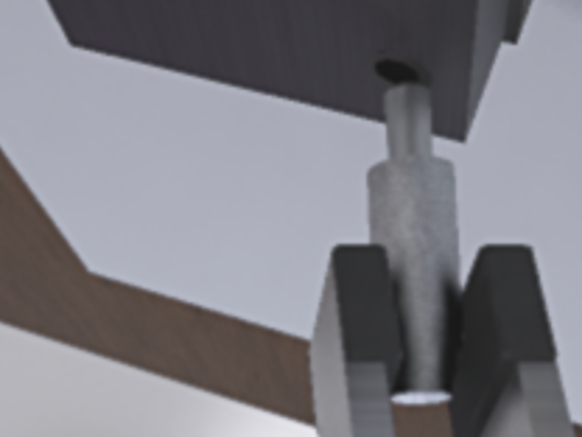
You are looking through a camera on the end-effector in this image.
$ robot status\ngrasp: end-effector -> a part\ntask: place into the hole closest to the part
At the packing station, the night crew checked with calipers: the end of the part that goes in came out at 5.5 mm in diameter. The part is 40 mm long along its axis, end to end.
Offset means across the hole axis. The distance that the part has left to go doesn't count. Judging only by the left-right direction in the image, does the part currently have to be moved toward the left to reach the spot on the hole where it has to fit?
Yes
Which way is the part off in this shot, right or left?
It's off to the right.
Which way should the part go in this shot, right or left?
It should go left.
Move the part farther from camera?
No
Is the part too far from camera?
Yes
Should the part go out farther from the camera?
No
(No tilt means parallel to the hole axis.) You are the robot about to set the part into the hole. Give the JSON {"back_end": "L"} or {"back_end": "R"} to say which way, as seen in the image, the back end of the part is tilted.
{"back_end": "R"}
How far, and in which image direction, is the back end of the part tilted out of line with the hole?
21.4° to the right
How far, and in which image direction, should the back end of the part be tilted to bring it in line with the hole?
21.4° to the left
